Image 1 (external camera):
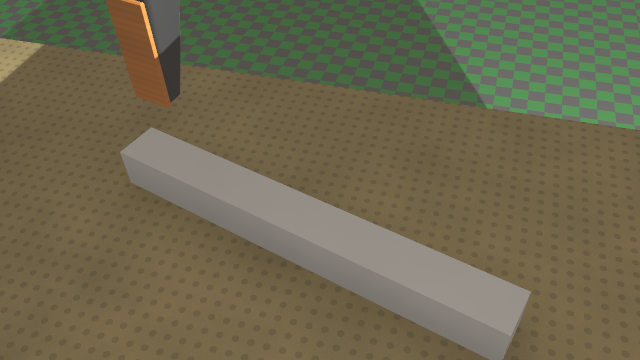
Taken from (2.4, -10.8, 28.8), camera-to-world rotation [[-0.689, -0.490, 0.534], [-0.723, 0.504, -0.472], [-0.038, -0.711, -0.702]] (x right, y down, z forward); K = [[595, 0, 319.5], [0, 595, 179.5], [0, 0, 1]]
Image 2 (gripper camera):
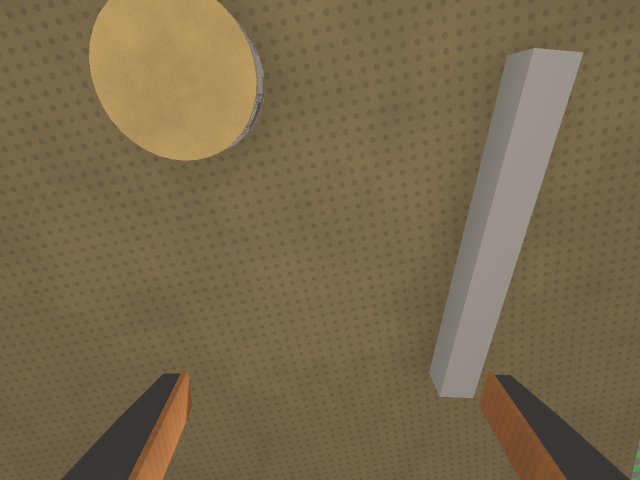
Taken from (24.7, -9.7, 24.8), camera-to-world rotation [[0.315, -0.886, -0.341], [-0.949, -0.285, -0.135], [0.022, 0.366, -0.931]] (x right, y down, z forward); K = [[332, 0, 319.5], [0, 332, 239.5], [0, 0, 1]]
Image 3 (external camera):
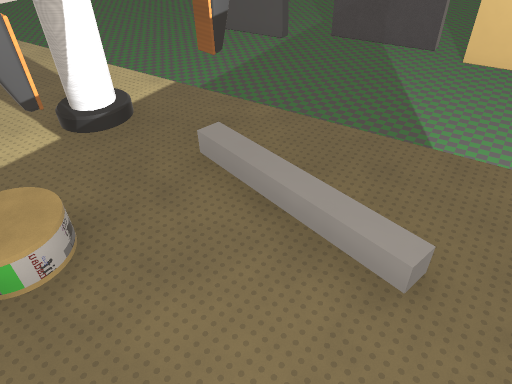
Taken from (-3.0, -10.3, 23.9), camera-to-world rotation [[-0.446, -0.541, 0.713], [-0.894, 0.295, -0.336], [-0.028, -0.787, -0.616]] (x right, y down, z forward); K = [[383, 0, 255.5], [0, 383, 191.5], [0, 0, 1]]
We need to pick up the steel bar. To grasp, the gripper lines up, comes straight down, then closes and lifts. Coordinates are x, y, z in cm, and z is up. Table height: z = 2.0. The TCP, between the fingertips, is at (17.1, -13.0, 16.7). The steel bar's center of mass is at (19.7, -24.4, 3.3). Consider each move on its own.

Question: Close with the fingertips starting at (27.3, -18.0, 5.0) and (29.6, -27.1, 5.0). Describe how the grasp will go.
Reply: The fingers miss it, and close on air.

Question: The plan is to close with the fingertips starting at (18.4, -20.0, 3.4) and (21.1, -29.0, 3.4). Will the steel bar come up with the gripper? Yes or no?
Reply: Yes

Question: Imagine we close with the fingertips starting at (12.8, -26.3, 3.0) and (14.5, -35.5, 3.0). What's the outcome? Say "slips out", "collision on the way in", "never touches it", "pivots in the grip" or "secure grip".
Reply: collision on the way in

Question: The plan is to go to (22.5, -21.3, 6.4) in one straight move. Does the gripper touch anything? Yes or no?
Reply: No

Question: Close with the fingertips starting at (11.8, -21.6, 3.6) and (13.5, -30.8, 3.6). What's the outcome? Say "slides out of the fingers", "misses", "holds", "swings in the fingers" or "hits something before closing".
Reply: swings in the fingers

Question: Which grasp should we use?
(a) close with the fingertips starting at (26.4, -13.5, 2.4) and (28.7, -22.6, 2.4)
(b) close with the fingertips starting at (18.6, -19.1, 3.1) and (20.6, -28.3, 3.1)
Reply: (b)

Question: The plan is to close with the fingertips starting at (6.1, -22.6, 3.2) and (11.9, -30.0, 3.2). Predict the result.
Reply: It swings in the fingers, since they grip too far from its center of mass.

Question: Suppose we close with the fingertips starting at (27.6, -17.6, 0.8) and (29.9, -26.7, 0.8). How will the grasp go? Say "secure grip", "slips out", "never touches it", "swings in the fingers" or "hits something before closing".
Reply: hits something before closing

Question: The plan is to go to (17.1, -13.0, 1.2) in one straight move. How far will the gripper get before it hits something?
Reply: About 14.7 cm

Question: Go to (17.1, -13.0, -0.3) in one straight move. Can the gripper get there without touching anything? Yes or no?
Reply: No

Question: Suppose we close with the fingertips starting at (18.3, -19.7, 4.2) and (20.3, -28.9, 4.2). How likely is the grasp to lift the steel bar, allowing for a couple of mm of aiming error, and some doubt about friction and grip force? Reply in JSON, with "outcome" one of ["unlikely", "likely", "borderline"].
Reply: {"outcome": "borderline"}

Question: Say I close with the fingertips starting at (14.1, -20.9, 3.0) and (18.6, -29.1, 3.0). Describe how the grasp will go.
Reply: It swings in the fingers, since they grip too far from its center of mass.
